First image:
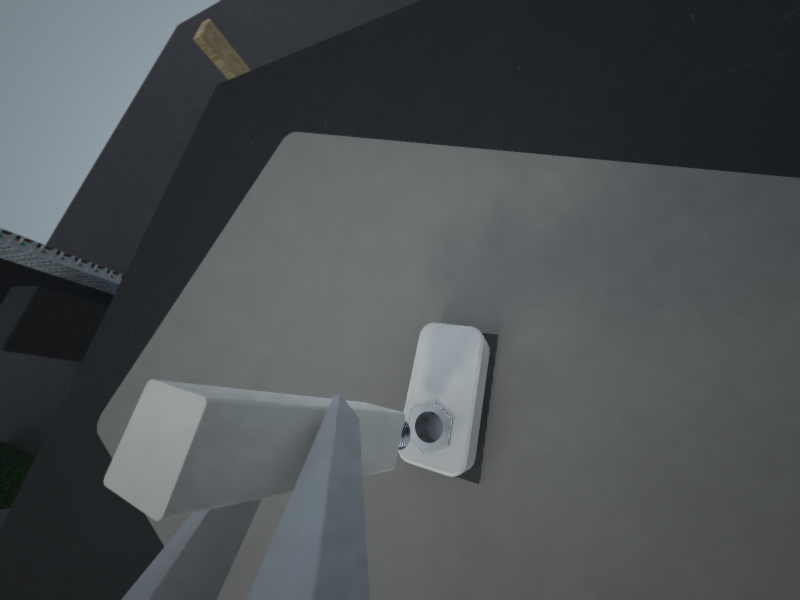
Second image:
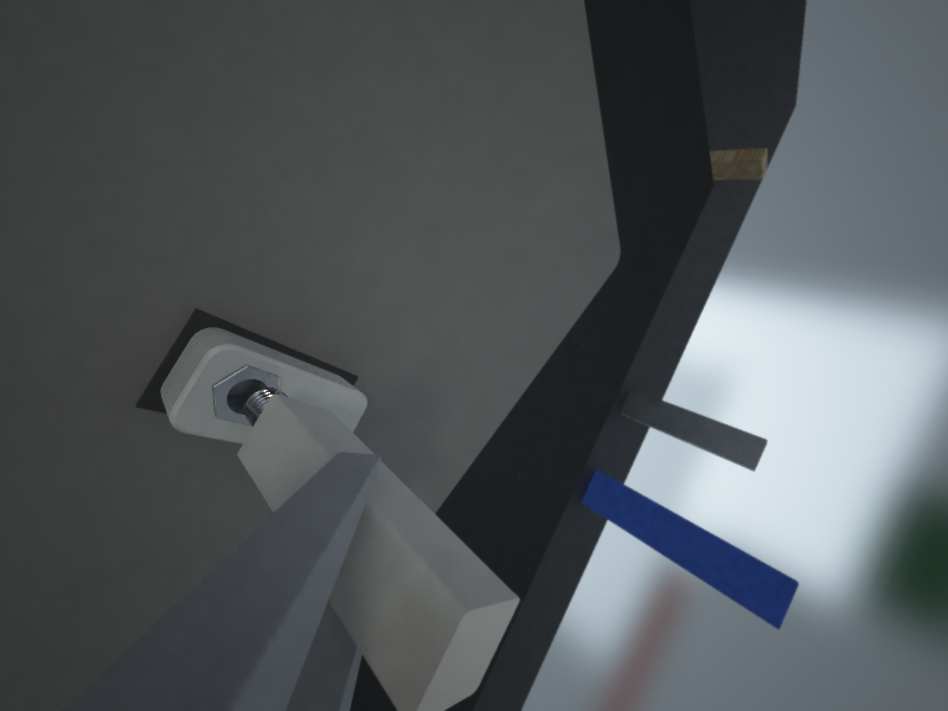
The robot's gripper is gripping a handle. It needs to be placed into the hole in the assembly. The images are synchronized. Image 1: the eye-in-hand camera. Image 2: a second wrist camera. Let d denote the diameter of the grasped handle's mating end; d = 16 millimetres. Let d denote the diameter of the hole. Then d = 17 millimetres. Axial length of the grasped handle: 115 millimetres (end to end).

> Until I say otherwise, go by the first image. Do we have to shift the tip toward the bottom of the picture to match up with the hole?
No
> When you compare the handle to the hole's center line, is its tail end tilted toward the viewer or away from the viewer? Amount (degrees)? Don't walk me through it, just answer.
0 deg
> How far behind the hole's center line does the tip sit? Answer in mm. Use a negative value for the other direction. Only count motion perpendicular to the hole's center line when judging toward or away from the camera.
7.8
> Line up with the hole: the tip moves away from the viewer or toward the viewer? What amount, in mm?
Toward, 7.8 mm
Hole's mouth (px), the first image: [428, 426]
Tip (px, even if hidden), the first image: [397, 433]
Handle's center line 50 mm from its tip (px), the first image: [343, 435]
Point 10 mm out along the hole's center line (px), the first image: [423, 426]
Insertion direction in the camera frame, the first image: [0.38, 0.36, 0.85]
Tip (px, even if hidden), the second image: [266, 406]
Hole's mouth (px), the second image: [249, 397]
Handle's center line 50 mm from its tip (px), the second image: [320, 471]
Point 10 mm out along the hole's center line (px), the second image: [255, 405]
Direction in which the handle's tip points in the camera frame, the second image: [-0.69, -0.30, 0.66]
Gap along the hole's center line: 28.9 mm
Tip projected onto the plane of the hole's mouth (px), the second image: [245, 380]
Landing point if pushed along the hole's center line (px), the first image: [416, 432]
